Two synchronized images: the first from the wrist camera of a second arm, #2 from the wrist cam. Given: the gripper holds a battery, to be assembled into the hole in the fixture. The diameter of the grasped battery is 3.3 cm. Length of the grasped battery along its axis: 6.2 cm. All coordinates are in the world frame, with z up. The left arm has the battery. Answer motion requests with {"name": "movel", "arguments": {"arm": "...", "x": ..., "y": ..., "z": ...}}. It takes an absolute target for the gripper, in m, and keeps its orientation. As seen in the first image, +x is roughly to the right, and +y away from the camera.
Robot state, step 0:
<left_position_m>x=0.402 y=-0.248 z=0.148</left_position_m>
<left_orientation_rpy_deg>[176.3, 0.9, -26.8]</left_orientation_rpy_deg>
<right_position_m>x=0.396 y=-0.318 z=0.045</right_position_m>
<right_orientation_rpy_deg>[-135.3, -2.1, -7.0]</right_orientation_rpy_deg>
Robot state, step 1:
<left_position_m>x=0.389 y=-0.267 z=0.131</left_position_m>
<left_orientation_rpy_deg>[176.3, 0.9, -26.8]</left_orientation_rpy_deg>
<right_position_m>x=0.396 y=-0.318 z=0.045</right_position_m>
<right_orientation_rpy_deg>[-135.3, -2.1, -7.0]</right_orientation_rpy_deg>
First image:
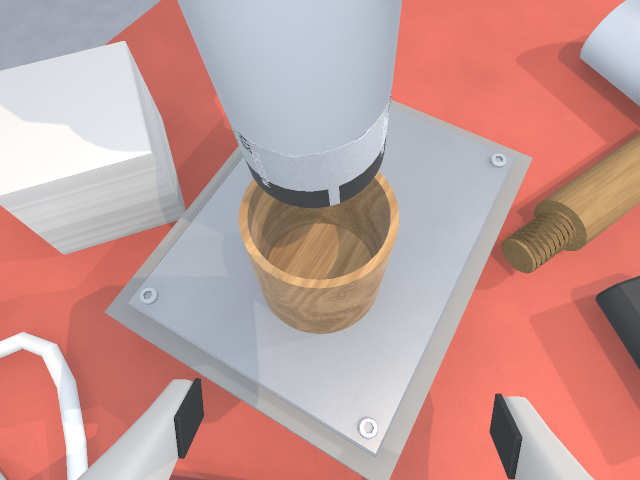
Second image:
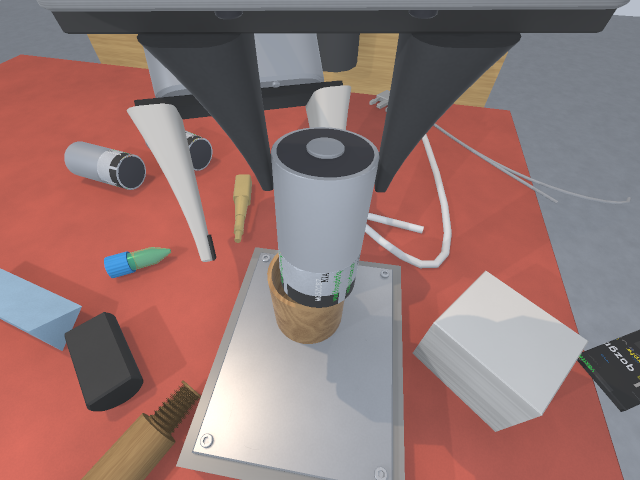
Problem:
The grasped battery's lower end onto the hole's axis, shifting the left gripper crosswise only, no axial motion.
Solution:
{"name": "movel", "arguments": {"arm": "left", "x": 0.389, "y": -0.278, "z": 0.131}}
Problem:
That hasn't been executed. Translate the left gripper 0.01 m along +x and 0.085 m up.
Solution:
{"name": "movel", "arguments": {"arm": "left", "x": 0.399, "y": -0.267, "z": 0.216}}
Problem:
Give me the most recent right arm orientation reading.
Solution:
[-135.3, -2.1, -7.0]
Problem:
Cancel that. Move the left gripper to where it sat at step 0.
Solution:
{"name": "movel", "arguments": {"arm": "left", "x": 0.402, "y": -0.248, "z": 0.148}}
